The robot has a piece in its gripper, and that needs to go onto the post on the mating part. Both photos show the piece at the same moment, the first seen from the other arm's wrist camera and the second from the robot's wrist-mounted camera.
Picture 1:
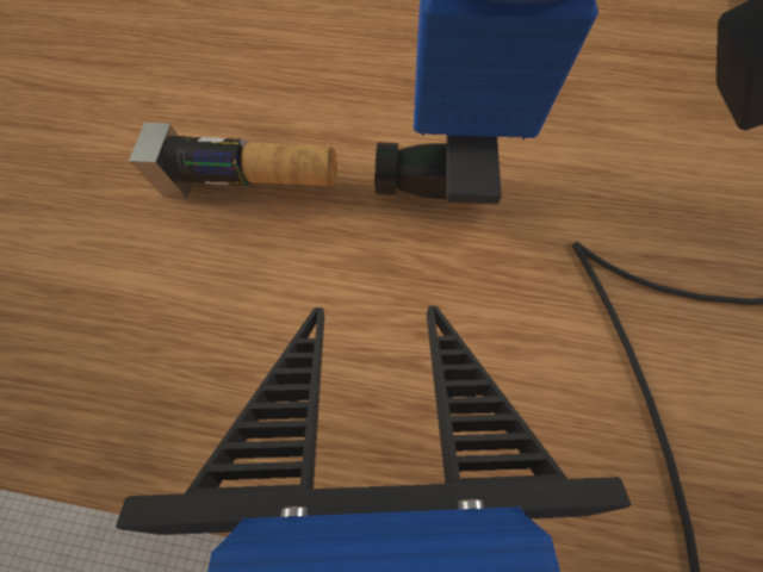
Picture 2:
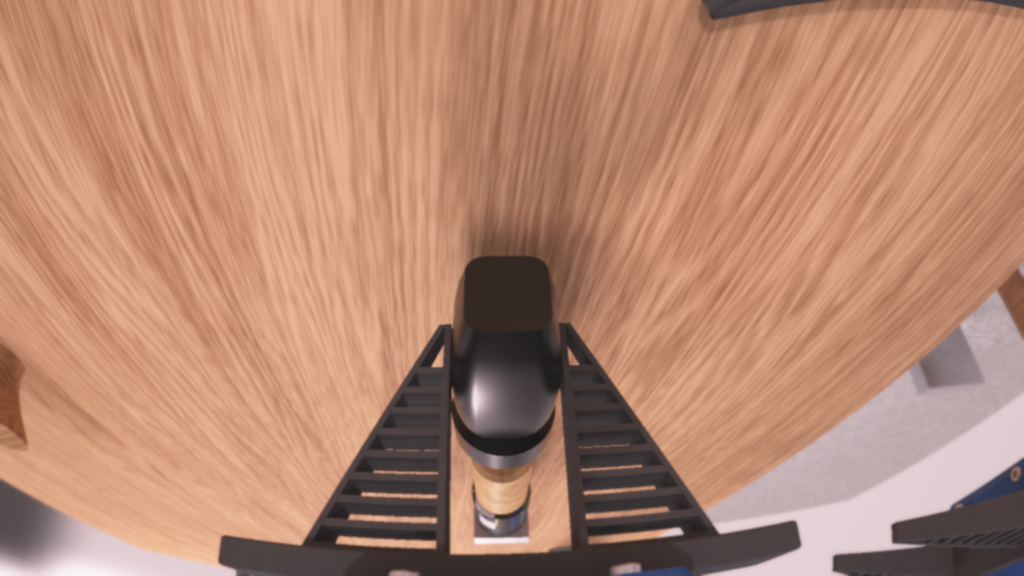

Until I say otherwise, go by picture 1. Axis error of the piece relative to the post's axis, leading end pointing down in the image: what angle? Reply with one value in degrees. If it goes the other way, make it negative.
0
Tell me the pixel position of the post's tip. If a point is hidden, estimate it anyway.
(334, 166)
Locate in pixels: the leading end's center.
(376, 168)
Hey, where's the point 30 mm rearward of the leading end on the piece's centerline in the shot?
(428, 171)
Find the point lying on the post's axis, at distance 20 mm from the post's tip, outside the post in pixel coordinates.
(368, 168)
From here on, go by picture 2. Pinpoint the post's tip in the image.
(502, 451)
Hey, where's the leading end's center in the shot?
(503, 423)
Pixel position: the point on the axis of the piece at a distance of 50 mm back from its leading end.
(506, 334)
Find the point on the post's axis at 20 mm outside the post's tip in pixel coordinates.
(502, 429)
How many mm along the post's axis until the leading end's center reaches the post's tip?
24.7 mm
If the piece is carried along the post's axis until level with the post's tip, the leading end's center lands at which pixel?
(502, 451)
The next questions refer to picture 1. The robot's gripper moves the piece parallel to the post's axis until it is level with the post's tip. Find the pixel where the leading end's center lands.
(334, 166)
